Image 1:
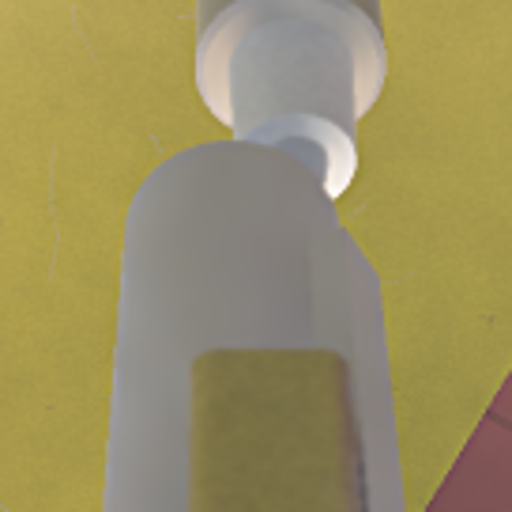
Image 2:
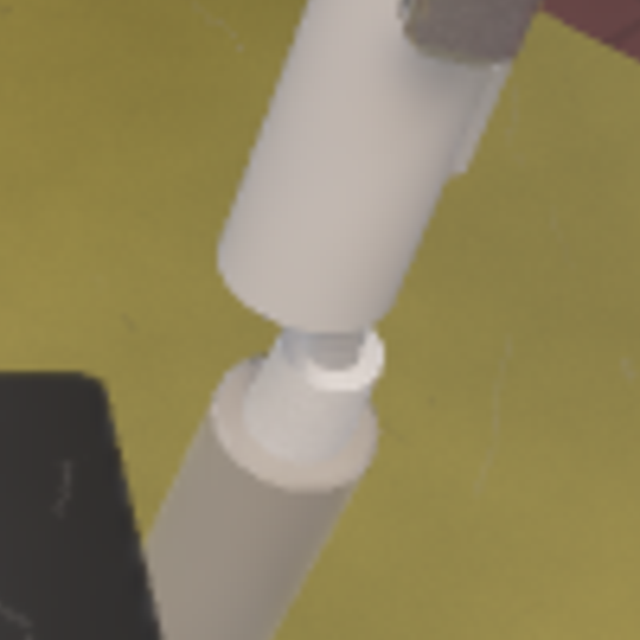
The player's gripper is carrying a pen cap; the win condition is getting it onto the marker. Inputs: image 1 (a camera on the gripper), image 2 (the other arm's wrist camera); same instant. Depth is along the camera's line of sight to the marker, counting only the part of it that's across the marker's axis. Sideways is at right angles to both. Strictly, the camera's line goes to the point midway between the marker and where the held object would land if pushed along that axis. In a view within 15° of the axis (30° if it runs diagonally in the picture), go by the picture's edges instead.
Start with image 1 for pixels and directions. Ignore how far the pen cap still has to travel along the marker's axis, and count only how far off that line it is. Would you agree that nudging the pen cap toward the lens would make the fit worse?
Yes
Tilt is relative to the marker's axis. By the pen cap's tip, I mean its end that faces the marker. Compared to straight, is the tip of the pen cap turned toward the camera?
No
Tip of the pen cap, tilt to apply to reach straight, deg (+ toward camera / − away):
10.4°
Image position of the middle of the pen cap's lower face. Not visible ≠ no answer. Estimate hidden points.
(232, 234)
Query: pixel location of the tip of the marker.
(299, 228)
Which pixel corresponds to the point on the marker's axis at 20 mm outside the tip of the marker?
(310, 437)
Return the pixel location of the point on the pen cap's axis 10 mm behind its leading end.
(232, 312)
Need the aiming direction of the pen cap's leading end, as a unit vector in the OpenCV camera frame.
[0.00, -0.54, 0.84]
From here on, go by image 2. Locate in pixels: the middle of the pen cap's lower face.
(305, 272)
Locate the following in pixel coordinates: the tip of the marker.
(356, 301)
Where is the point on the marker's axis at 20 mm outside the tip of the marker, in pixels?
(430, 155)
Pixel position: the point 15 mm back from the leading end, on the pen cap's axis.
(359, 138)
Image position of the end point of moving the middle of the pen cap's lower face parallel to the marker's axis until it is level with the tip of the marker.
(301, 281)
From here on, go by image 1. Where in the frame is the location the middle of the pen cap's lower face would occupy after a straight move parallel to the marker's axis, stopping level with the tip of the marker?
(232, 222)
